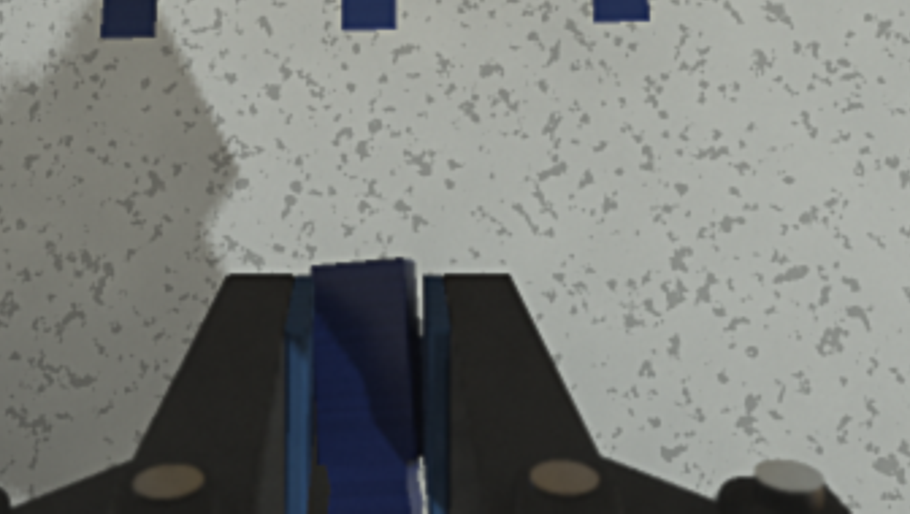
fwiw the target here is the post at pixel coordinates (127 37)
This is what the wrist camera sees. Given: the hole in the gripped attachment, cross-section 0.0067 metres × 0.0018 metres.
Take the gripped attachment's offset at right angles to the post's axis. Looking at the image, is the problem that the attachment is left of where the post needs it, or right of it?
It's right of it.
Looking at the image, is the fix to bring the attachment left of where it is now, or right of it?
The fix is to bring it left.
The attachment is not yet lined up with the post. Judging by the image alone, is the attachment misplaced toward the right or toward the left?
Toward the right
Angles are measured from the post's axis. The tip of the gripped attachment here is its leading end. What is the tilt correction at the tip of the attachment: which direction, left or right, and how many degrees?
Right, 4°
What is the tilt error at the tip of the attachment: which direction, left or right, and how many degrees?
Left, 4°
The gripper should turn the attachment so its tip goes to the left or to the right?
So the tip goes to the right.
